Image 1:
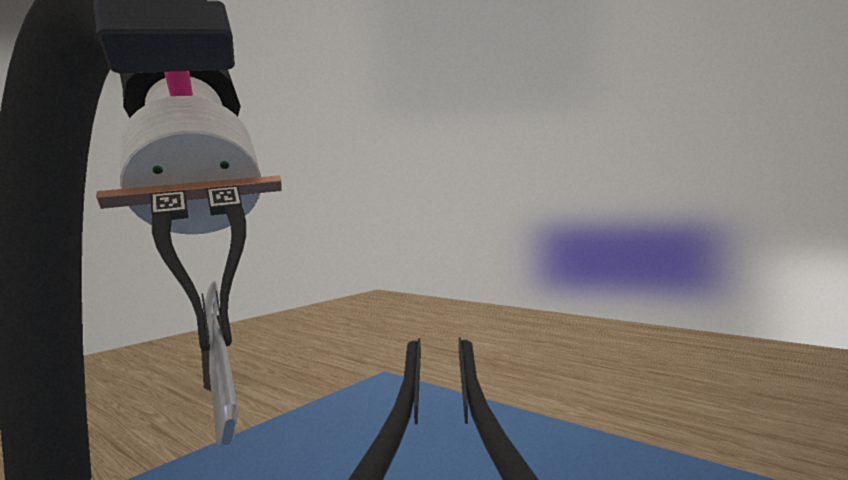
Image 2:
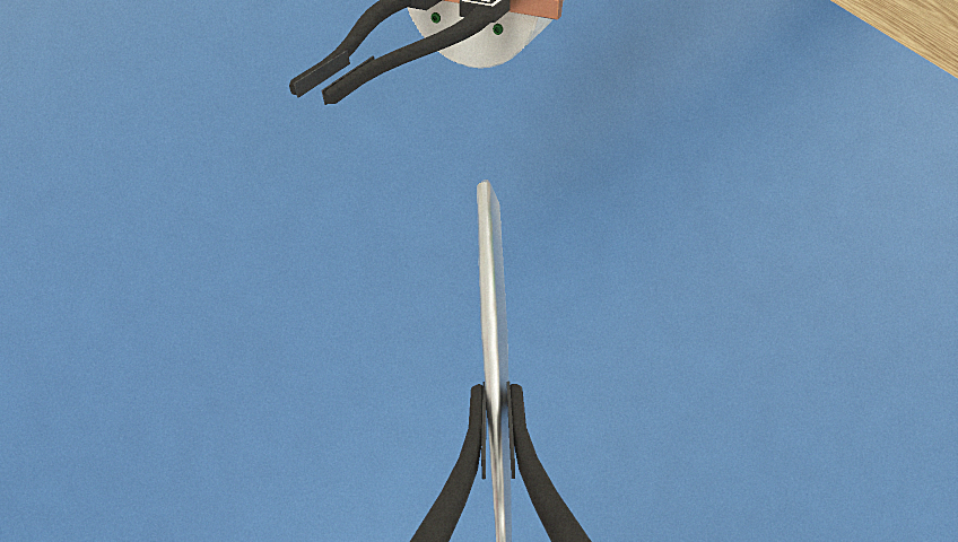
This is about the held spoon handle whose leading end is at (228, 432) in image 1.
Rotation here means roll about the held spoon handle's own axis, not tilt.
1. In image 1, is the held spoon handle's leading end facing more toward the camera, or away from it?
toward

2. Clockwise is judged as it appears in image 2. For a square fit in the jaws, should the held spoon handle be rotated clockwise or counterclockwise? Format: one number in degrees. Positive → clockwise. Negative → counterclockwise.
17.6

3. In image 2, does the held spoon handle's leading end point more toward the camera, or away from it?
away

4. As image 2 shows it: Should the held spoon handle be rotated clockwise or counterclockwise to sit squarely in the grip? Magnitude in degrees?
17.6 degrees clockwise

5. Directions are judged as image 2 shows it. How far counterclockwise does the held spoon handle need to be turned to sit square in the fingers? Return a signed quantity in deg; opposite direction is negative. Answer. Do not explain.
-17.6
